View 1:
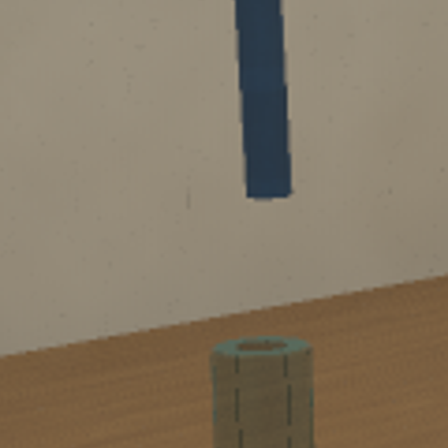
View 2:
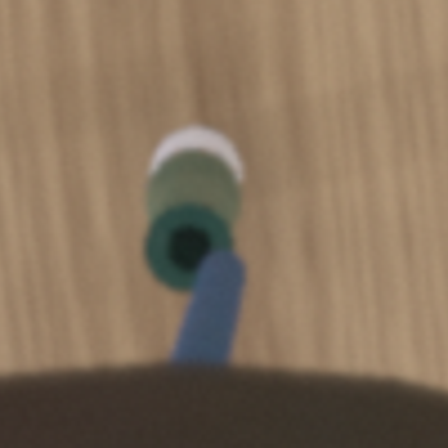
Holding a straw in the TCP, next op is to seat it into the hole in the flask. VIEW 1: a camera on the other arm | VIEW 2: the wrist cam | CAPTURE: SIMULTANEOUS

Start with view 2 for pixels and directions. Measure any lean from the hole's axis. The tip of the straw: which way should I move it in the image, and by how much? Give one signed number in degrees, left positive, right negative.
2.9°
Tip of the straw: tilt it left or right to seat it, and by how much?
Left by 2.9°
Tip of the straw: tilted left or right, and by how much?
Right by 2.9°
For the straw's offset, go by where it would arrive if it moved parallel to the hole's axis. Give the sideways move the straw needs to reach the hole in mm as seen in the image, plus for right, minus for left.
-4.8 mm
